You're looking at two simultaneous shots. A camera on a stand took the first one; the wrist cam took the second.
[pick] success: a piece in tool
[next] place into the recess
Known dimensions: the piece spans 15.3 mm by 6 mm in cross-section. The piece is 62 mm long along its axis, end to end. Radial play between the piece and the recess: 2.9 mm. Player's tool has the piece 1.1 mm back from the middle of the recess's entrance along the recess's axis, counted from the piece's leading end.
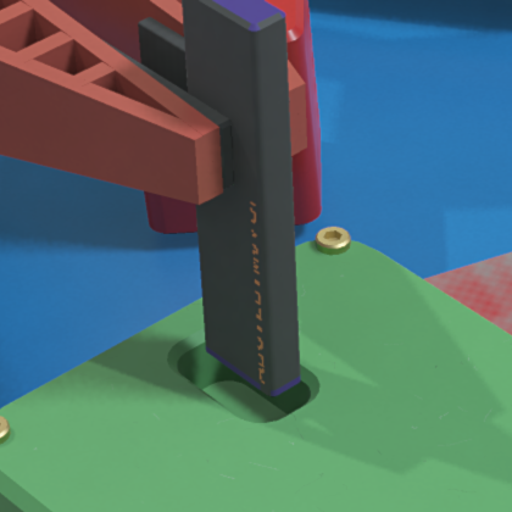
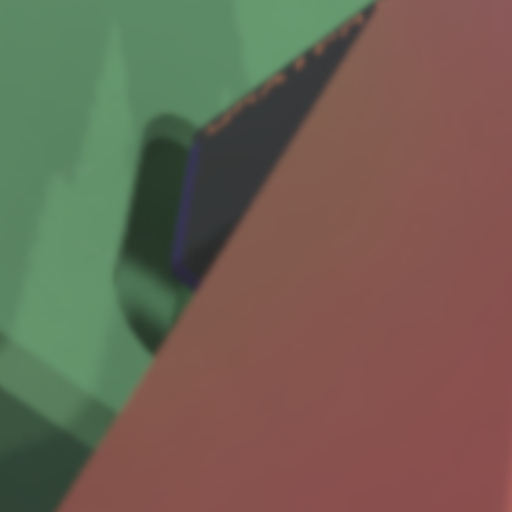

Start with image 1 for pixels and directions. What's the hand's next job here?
It's lined up and straight, so push it straight in.

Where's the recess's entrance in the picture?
(242, 372)

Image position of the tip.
(253, 367)

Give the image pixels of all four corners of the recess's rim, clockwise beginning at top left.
(165, 356), (226, 322), (322, 387), (259, 424)

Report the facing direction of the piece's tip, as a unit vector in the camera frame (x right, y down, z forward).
[0.05, 0.75, 0.66]

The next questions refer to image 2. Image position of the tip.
(205, 222)

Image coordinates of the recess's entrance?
(200, 249)

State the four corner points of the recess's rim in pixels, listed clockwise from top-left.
(161, 110), (267, 194), (243, 406), (120, 315)

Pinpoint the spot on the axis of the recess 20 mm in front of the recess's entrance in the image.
(400, 106)

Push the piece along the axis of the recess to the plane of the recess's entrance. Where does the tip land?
(194, 229)

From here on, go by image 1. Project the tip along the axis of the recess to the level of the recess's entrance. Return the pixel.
(253, 374)
